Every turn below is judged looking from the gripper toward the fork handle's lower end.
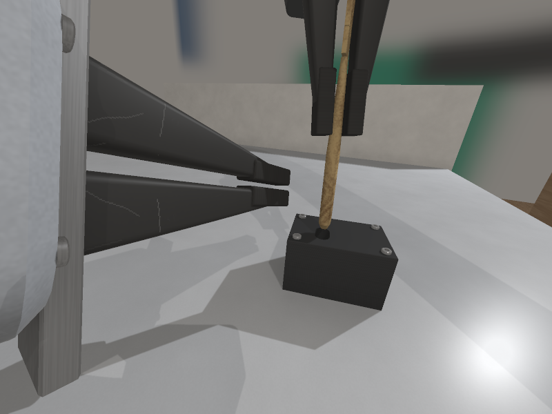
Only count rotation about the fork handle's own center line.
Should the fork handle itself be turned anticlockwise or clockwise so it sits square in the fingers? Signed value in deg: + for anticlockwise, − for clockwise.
28
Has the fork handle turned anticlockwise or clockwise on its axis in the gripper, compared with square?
Clockwise
